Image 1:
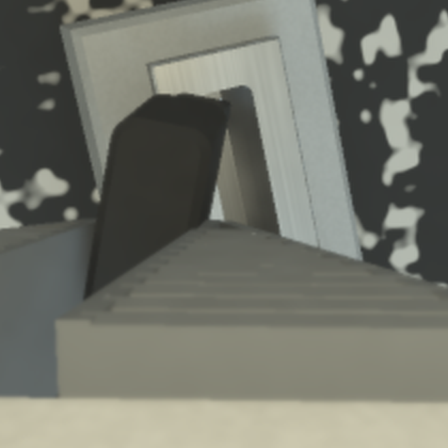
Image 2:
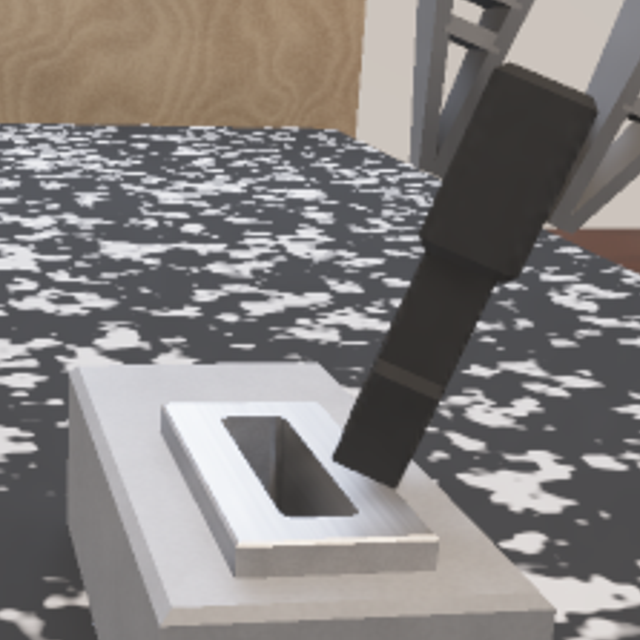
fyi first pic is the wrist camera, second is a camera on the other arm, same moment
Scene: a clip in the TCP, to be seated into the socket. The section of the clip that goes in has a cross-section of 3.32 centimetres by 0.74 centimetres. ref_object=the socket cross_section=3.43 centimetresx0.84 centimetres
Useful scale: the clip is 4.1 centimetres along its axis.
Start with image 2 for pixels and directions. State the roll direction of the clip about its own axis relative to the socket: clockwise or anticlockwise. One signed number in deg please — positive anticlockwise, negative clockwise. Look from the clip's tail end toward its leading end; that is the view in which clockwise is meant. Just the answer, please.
-22
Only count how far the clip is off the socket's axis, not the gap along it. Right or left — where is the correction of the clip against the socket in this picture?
Left
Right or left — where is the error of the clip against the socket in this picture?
Right
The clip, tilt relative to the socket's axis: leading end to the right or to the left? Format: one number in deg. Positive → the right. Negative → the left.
-20
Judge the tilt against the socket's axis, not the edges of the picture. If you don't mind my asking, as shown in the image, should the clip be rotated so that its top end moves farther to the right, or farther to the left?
Its top end should move 20° farther to the left.
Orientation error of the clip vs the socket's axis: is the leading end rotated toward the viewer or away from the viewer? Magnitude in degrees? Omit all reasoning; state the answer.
toward, 5 degrees
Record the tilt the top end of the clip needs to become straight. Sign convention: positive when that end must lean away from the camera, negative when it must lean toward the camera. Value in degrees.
-5°
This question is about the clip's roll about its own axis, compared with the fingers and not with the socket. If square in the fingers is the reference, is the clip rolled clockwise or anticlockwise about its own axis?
clockwise
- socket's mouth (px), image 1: (246, 195)
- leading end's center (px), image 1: (189, 193)
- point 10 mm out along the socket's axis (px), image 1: (265, 209)
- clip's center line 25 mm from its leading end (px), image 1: (160, 248)
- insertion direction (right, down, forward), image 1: [-0.33, -0.09, 0.94]
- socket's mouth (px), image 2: (283, 461)
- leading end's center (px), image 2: (372, 445)
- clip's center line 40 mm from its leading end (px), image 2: (536, 96)
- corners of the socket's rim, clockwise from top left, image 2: (217, 416), (283, 415), (362, 515), (282, 518)
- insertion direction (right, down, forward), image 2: [-0.03, 0.93, 0.38]
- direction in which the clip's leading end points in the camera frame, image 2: [-0.37, 0.87, 0.32]
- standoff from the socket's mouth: 2.9 mm
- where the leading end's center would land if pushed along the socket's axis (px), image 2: (370, 469)
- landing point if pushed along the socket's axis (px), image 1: (185, 189)
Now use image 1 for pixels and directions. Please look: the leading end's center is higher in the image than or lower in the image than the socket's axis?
higher
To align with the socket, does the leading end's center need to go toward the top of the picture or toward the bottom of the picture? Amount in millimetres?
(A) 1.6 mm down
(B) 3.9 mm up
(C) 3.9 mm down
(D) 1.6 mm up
A
